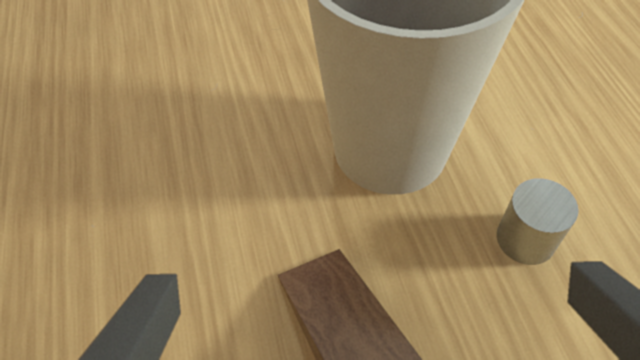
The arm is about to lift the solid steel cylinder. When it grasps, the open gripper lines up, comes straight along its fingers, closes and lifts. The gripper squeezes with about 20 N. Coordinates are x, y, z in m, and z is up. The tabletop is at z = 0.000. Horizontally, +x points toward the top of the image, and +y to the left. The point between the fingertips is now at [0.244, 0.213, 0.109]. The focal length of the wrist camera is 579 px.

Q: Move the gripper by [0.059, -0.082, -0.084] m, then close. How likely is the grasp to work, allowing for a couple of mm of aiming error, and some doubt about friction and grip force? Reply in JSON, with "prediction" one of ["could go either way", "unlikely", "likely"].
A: {"prediction": "unlikely"}

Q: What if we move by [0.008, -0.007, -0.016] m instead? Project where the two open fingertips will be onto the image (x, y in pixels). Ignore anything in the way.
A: [221, 291] and [567, 281]

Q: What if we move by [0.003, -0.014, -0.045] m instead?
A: [258, 343] and [564, 334]

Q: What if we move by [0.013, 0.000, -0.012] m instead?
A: [195, 268] and [541, 258]

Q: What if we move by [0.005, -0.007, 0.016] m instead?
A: [196, 243] and [614, 231]
